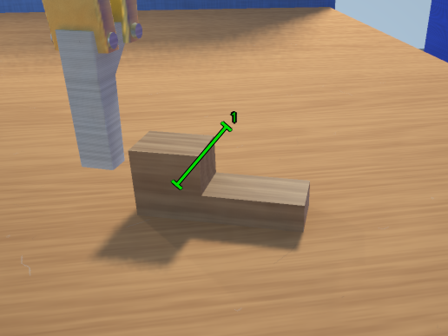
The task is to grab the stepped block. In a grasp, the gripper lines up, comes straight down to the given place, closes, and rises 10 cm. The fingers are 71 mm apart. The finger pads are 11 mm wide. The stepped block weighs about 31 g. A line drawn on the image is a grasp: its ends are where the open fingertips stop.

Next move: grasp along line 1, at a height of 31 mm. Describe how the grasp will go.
It's held firmly, and lifts cleanly.
